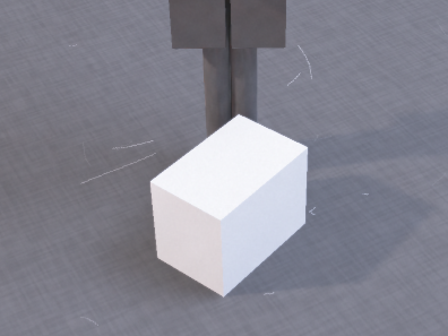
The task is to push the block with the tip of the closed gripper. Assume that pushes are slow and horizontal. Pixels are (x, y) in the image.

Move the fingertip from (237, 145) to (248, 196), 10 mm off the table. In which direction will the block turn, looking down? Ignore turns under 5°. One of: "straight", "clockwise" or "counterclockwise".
clockwise
